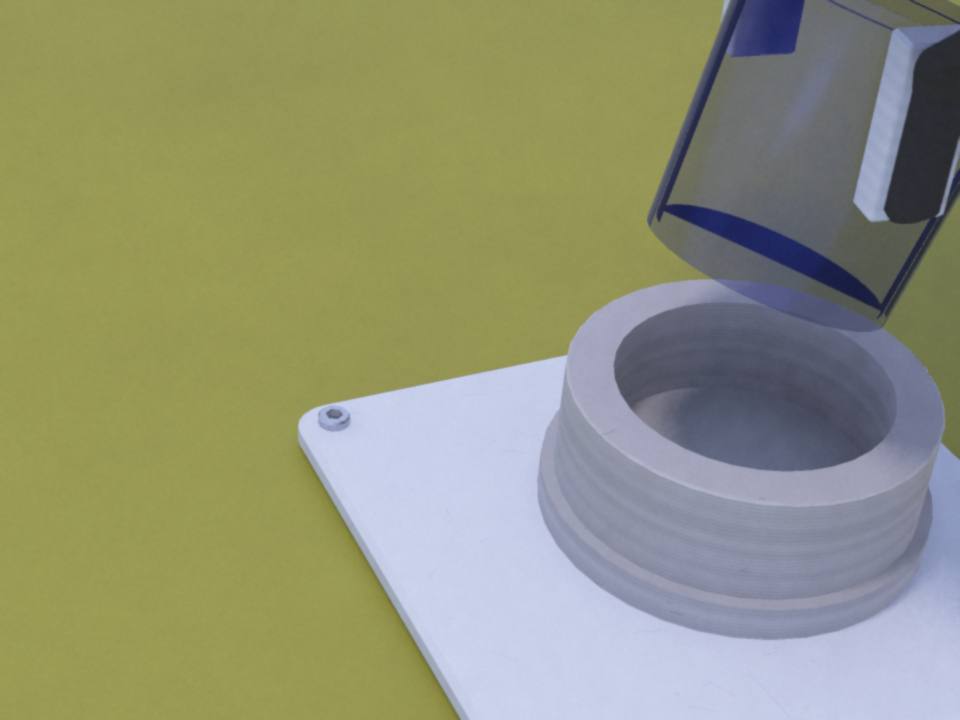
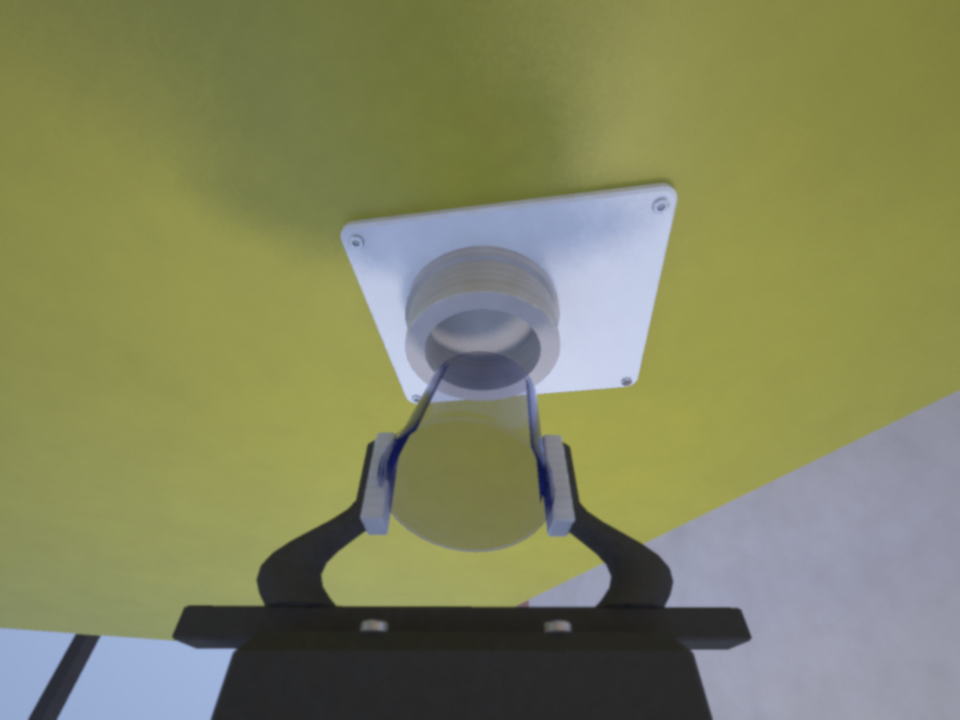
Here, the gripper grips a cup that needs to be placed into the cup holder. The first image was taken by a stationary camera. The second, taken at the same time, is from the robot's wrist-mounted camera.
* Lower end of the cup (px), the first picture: (766, 266)
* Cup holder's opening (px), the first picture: (754, 381)
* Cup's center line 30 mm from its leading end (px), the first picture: (861, 68)
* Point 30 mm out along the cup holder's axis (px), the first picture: (791, 203)
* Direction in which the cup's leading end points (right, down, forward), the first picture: [-0.36, 0.86, 0.36]
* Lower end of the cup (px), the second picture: (481, 400)
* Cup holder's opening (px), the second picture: (482, 353)
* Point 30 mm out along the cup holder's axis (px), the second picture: (483, 423)
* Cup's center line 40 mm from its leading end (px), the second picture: (464, 488)
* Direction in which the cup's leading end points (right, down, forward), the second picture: [0.11, -0.45, 0.89]
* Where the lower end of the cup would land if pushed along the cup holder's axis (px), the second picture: (481, 357)
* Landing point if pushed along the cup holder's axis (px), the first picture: (743, 381)
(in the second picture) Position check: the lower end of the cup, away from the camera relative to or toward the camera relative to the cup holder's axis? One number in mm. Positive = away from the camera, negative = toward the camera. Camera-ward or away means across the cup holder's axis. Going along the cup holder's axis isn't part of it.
1.7
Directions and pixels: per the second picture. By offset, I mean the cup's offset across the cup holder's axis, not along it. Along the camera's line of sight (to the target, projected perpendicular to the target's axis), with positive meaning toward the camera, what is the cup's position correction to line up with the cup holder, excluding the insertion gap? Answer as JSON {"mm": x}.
{"mm": 1.7}
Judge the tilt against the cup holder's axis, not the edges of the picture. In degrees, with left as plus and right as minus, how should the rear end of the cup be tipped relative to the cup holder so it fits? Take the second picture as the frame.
-6°
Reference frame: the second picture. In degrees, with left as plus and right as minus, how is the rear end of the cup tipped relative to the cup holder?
+6°
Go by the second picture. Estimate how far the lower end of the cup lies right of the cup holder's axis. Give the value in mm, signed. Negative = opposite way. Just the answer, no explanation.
-0.5
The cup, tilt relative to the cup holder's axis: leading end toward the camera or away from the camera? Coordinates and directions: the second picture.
Away
